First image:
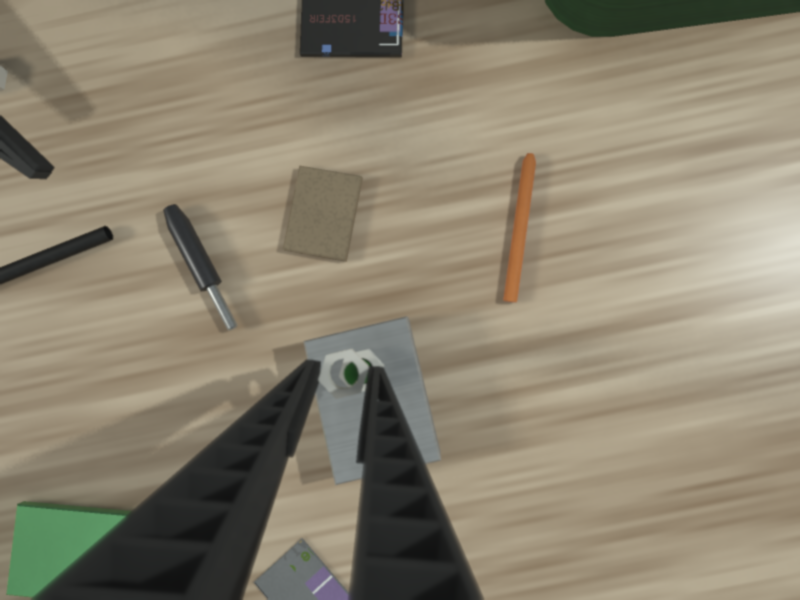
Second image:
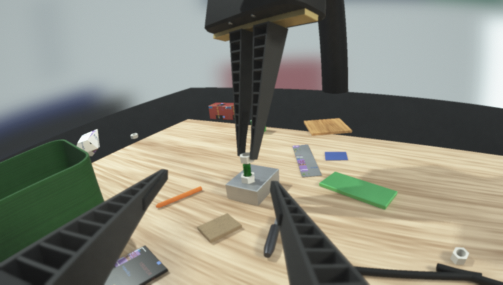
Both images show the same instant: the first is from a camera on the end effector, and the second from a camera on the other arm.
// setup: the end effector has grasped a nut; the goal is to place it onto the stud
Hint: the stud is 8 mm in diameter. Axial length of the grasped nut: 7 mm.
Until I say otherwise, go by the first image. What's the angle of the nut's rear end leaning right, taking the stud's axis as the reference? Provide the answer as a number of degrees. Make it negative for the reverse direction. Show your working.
Leading end at (344, 372)
10 mm back along its center line: (342, 374)
If it were straight, that would be at (339, 374)
The difference has a component of 3.2 px right
At about 3.53 px/mm, that's 3.2 / 3.53 = 0.9 mm
Its rear end leans asin(0.9 / 10) = 5° that way, so its leading end points left
=> 5
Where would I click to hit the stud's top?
(356, 373)
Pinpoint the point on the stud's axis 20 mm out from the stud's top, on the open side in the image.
(346, 378)
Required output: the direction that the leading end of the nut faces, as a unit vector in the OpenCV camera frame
[-0.05, 0.07, 1.00]
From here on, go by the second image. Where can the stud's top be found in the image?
(246, 164)
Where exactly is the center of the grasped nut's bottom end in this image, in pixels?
(247, 161)
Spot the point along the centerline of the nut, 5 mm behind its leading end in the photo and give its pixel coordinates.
(246, 156)
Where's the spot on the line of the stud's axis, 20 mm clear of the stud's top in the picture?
(244, 145)
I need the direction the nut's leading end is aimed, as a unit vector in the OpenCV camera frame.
[0.15, 0.94, 0.29]
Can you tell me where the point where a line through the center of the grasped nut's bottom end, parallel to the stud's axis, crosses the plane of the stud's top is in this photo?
(248, 165)
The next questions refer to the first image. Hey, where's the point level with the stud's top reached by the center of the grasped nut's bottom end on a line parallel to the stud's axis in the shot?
(347, 371)
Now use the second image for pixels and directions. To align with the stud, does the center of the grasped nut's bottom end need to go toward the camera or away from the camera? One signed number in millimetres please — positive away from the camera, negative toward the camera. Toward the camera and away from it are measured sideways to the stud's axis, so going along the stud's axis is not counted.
2.5
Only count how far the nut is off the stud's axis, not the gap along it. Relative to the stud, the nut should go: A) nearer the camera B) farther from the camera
B
